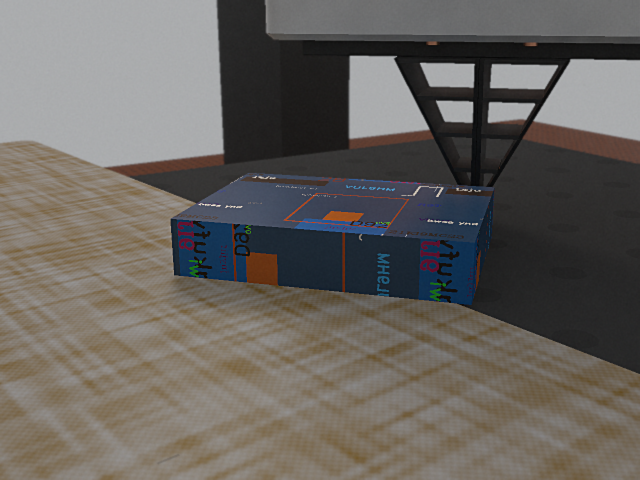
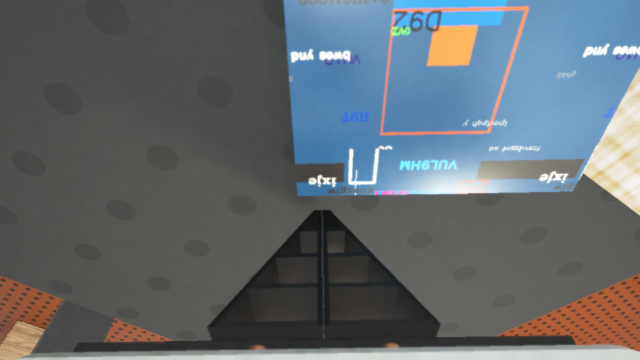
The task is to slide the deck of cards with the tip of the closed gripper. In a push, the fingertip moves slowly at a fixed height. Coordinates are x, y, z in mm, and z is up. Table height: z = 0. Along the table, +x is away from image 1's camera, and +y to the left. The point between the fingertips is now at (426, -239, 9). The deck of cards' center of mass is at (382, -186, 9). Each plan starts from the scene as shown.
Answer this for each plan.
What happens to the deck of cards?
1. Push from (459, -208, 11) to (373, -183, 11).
It slides along with almost no turn.
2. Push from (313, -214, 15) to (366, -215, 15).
It slides, and turns counterclockwise by about 25° (seen from above).
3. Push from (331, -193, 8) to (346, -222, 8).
It slides, and turns counterclockwise by about 20° (seen from above).
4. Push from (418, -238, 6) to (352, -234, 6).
It slides, and turns clockwise by about 45° (seen from above).
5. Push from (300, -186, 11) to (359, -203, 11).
It slides, and turns counterclockwise by about 15° (seen from above).
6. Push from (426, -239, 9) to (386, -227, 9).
It slides, and turns clockwise by about 20° (seen from above).
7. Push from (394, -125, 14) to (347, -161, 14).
It slides, and turns counterclockwise by about 35° (seen from above).
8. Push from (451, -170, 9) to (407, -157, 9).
It slides, and turns counterclockwise by about 20° (seen from above).
